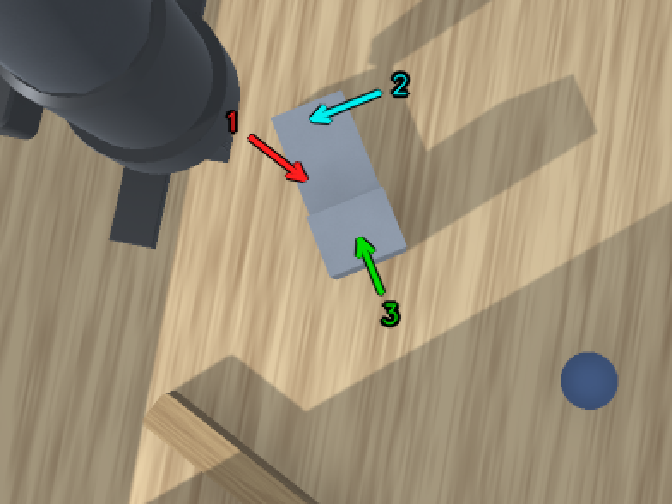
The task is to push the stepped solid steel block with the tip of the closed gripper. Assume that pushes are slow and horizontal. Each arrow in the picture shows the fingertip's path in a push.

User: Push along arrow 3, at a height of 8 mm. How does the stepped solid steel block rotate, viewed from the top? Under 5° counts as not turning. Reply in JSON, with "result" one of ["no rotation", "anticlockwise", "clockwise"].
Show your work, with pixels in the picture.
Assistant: The push goes from (381, 292) to (360, 240).
In the picture, it goes mostly up.
The center of mass is at (347, 208).
The push's line passes through the center of mass.
Pushing up, through the center of mass, slides it with almost no turn.
Answer: {"result": "no rotation"}
